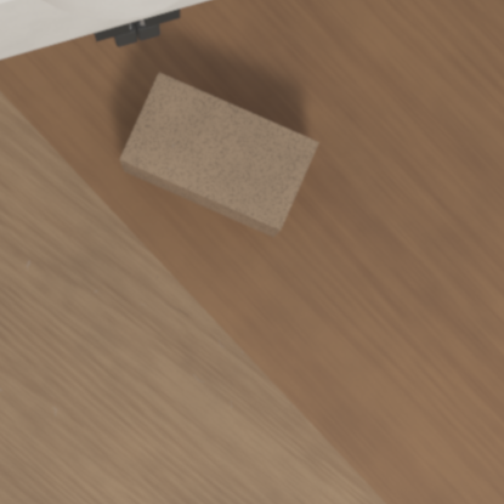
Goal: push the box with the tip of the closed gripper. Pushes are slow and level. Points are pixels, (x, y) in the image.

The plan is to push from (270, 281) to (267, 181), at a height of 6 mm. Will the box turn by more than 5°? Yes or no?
Yes
